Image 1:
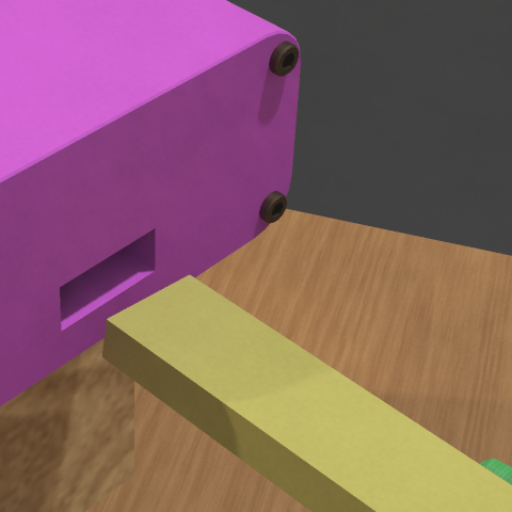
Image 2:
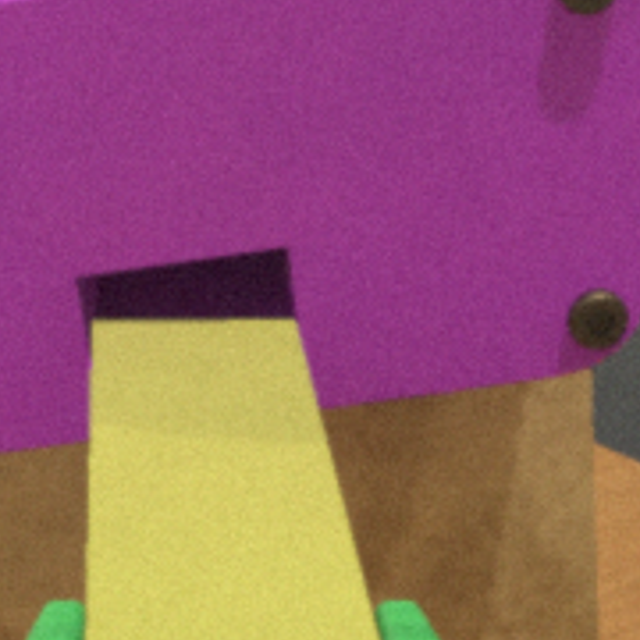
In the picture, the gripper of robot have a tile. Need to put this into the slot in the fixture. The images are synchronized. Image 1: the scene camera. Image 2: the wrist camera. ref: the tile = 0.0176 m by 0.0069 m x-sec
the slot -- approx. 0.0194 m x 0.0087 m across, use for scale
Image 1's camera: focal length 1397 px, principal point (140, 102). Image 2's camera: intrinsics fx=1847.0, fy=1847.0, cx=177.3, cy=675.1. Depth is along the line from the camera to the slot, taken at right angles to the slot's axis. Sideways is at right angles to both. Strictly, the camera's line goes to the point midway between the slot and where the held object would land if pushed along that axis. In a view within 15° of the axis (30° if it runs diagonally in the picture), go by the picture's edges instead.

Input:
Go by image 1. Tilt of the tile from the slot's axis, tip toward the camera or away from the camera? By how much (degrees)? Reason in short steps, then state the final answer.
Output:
If it were straight, the tile would be seen about 59° from end-on
It's seen about 59° from end-on
Its rear end leans 59 - 59 = 0°
=> 0 deg
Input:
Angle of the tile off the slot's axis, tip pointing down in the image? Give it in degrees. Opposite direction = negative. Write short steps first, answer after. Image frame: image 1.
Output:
Tip at (145, 314)
30 mm back along its center line: (302, 423)
If it were straight, that would be at (299, 425)
The difference has a component of 3.6 px up in the image
At about 7.43 px/mm, that's 3.6 / 7.43 = 0.5 mm
Its rear end leans asin(0.5 / 30) = 1° that way, so its tip points down in the image
=> 1
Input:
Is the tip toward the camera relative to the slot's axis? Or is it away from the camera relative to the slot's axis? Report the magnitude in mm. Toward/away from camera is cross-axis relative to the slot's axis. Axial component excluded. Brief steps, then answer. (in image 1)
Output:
Image 1: tip at (145, 314), slot at (109, 278)
Image 2: tip at (193, 358), slot at (188, 307)
Let g be the gap along the axis, d the offset away from image 1's camera, and s the offset downward in image 1
s ≈ 1.1 mm
In image 1 it looks 7.5 mm out along the axis: 0.83 g + 0.55 d = 7.5
In image 2 it looks 0.2 mm across the axis (right is positive): 0.67 d - 0.74 s = 0.2
Solving: g = 8.0 mm, d = 1.5 mm
=> 1.5 mm away
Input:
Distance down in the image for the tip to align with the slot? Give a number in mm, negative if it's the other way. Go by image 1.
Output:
-1.1
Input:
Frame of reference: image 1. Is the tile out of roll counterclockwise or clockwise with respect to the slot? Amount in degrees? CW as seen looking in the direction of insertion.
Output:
8 deg clockwise
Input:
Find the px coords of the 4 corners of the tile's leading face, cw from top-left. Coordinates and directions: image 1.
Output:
(105, 318), (188, 274), (183, 310), (101, 356)
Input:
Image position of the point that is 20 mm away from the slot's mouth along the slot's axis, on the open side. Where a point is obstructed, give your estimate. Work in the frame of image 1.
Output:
(204, 347)
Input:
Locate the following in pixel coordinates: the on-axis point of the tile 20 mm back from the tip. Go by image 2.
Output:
(203, 447)
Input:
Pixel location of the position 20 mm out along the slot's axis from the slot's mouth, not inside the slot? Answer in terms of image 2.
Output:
(192, 388)
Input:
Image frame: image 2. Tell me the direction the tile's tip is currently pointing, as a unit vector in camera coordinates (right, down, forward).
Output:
[-0.03, -0.50, 0.87]
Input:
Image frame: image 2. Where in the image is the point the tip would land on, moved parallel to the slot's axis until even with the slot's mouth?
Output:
(191, 327)
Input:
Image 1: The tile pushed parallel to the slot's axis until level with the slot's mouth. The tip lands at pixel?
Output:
(109, 288)
